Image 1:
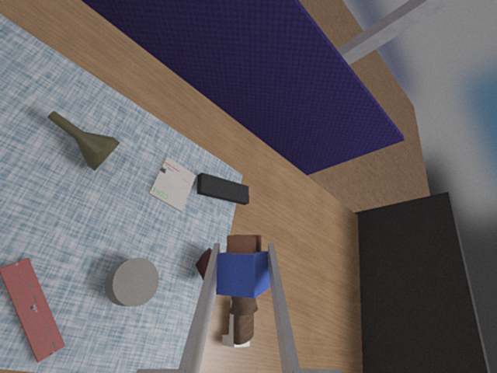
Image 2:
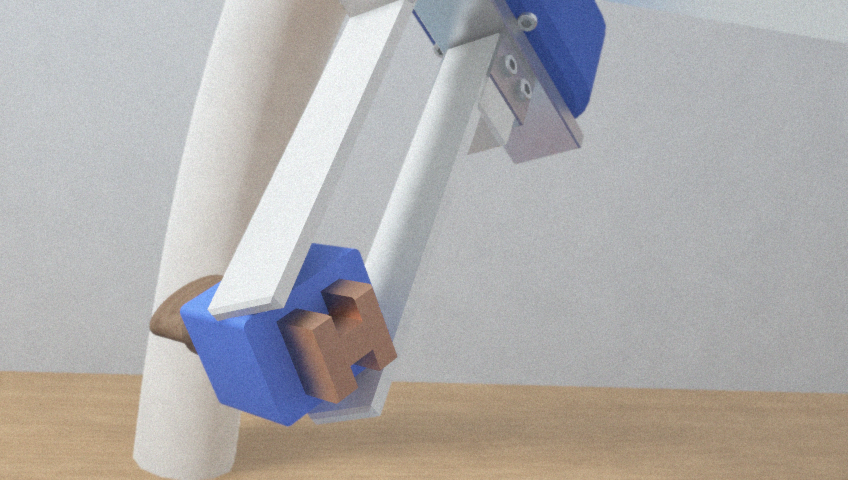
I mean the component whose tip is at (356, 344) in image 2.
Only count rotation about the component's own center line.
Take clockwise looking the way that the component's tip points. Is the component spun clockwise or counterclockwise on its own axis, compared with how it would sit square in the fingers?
Counterclockwise
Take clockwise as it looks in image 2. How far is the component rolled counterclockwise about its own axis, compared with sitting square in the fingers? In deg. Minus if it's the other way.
-20
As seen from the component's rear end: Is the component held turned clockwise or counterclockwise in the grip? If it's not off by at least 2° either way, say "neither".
Counterclockwise
